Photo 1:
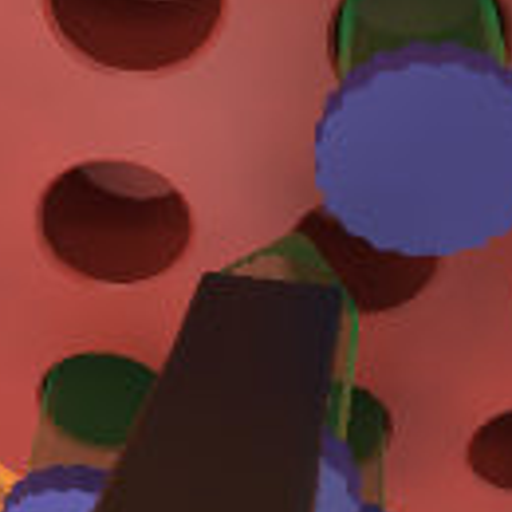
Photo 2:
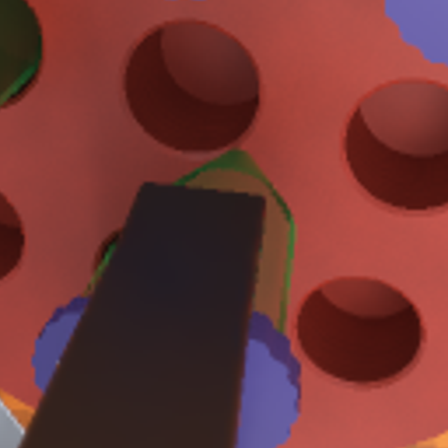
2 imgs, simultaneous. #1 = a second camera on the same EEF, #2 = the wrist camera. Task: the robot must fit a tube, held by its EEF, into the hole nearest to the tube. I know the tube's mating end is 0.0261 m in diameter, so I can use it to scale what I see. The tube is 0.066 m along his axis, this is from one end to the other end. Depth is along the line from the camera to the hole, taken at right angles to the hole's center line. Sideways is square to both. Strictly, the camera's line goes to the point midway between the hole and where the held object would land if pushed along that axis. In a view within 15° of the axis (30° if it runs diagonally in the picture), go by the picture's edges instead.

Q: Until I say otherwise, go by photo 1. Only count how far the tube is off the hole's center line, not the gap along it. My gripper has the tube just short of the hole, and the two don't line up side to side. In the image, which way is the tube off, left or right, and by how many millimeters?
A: Left, 12.3 mm
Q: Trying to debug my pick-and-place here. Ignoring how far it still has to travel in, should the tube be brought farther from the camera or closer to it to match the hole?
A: Farther
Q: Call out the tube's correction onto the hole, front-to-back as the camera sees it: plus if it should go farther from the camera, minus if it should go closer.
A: +10.2 mm
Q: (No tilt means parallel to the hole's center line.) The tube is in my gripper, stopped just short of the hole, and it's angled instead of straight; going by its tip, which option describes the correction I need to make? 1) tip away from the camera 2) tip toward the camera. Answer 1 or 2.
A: 2
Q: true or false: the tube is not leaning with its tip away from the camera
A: false
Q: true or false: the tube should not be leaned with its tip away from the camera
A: true
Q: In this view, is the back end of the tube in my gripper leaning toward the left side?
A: Yes
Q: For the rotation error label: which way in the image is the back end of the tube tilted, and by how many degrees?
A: Left, 5°
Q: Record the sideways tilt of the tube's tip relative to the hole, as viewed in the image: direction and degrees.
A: Right, 5°
